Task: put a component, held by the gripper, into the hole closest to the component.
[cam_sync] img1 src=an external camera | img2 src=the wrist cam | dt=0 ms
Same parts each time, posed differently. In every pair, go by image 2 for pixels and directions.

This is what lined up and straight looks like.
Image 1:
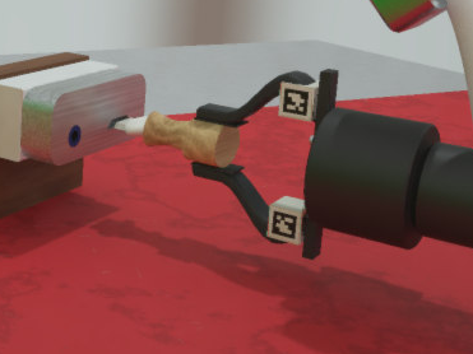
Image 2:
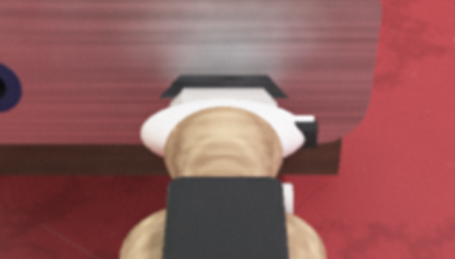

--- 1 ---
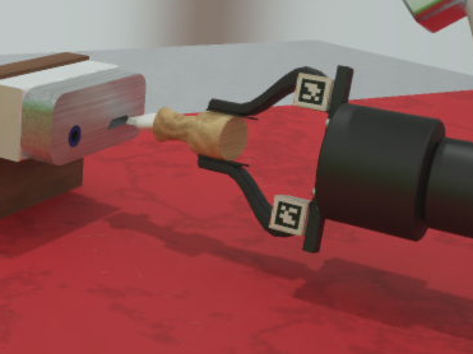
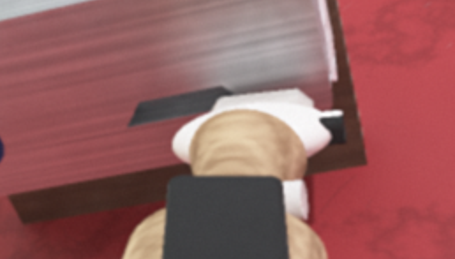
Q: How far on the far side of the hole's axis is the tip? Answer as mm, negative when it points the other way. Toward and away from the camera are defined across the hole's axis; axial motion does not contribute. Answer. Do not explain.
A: -4.4
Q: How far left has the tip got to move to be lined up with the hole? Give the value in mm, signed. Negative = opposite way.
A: 14.6
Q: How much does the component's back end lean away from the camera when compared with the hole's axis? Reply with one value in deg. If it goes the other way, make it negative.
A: 0
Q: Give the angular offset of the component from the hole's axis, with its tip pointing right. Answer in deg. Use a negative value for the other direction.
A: 6
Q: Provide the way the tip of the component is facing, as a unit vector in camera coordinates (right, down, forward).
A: [0.15, -0.61, 0.78]
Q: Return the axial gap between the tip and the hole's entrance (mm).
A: 2.3
